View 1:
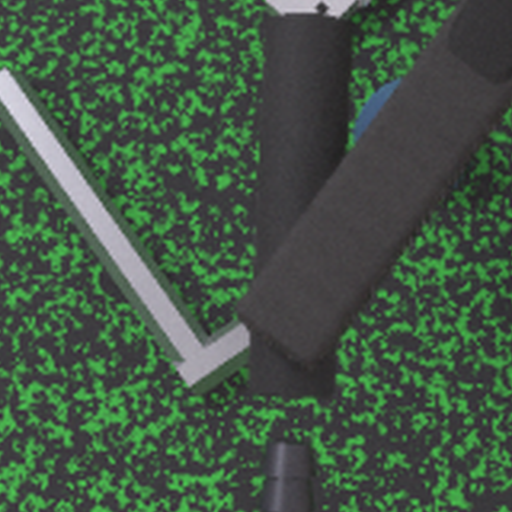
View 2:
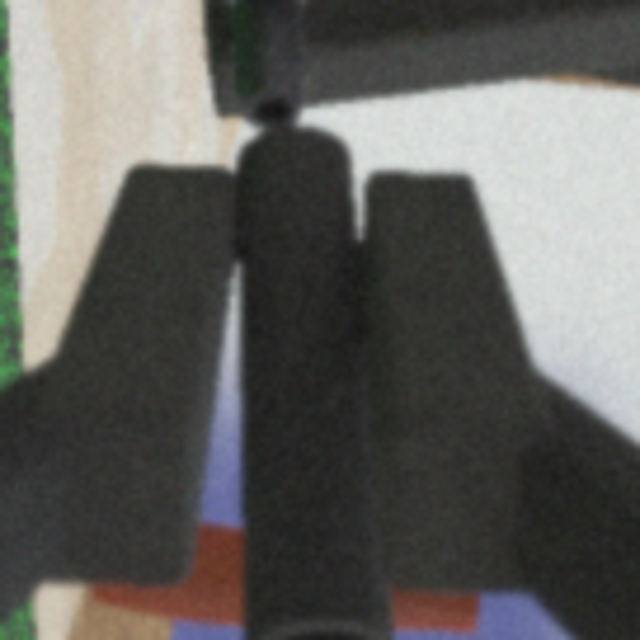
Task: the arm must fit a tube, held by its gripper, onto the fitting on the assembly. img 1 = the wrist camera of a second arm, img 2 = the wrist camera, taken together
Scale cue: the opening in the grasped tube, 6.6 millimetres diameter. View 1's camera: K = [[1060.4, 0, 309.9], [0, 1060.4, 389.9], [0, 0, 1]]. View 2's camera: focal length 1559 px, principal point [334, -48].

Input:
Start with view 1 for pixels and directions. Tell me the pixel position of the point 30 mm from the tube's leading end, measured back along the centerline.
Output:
[305, 100]
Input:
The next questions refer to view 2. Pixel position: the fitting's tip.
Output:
[272, 111]
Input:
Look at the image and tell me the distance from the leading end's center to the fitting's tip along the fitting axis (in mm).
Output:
4.9 mm
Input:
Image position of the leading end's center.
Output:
[293, 160]
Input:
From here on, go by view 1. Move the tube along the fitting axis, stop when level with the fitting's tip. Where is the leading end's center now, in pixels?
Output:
[288, 443]
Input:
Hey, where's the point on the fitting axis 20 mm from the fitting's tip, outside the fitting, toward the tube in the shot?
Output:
[299, 249]
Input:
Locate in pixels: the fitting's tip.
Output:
[289, 441]
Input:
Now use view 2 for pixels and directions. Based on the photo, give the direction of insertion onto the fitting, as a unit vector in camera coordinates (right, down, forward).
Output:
[-0.06, -0.68, 0.73]
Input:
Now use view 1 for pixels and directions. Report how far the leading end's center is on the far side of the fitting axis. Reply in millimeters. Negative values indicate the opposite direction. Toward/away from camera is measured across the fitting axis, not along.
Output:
-1.5
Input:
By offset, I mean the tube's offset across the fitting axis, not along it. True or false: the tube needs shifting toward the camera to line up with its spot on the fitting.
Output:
False
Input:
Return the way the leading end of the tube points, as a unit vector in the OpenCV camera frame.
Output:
[-0.05, 1.00, 0.05]
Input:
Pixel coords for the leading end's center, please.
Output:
[290, 395]
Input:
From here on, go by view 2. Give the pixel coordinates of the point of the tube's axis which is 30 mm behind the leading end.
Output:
[314, 534]
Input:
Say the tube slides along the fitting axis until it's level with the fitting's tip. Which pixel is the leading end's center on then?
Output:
[291, 111]
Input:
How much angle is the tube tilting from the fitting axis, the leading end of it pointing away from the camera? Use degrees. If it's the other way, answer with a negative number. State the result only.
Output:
0
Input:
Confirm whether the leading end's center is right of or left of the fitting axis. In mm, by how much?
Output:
Right, 1.5 mm
